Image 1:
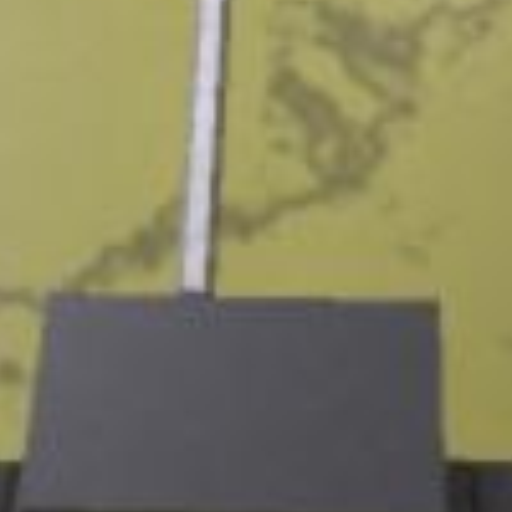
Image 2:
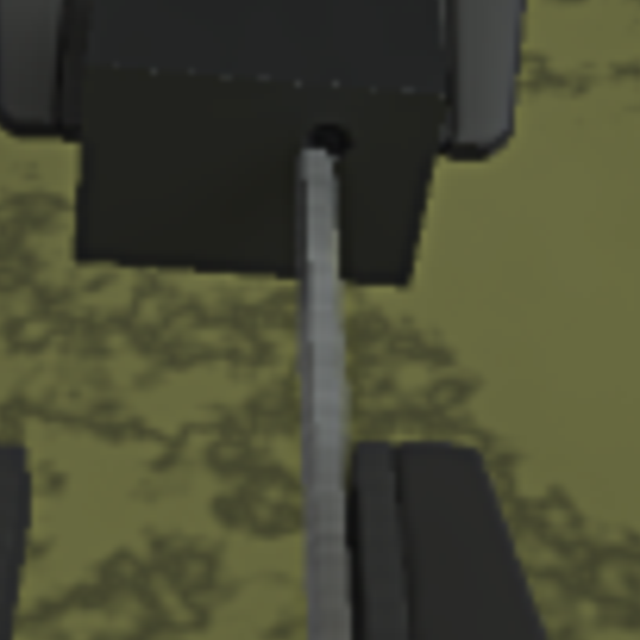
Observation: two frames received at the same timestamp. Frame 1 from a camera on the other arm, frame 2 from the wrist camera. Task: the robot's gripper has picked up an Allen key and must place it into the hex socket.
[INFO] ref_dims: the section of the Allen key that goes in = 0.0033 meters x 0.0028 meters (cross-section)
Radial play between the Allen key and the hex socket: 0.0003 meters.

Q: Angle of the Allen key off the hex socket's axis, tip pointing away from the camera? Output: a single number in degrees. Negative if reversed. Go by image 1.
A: 3

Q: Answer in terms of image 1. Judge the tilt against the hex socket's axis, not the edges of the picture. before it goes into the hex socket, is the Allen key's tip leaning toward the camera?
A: no

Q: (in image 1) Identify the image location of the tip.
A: [194, 299]

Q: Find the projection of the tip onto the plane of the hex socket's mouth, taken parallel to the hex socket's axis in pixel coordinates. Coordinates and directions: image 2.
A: [312, 141]

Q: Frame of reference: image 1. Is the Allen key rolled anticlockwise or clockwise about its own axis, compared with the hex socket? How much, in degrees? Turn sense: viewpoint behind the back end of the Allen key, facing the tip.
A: Hard to tell from this view: probably between 16° clockwise and 33° anticlockwise. I'd look again from closer, or from another side.

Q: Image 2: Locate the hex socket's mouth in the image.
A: [328, 143]

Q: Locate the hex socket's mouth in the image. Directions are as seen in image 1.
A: [175, 327]

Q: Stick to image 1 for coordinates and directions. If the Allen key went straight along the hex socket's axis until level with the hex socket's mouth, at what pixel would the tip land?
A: [192, 327]

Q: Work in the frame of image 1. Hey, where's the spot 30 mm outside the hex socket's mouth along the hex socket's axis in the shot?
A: [202, 12]

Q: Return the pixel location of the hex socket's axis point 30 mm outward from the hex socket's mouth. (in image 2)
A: [337, 428]

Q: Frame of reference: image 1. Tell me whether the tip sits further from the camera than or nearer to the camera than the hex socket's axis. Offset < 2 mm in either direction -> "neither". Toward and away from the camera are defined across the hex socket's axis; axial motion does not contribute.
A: neither

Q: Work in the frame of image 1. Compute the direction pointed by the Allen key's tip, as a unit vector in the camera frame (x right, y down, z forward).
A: [-0.02, 0.85, -0.53]

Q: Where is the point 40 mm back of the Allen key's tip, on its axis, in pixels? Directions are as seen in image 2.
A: [331, 558]

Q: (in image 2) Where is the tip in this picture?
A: [313, 160]

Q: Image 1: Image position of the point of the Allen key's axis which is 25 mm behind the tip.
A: [211, 28]

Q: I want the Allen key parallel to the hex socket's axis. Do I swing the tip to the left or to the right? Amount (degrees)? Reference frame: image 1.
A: Left, 1°

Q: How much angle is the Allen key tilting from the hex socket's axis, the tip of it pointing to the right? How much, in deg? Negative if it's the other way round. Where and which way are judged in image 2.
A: -1
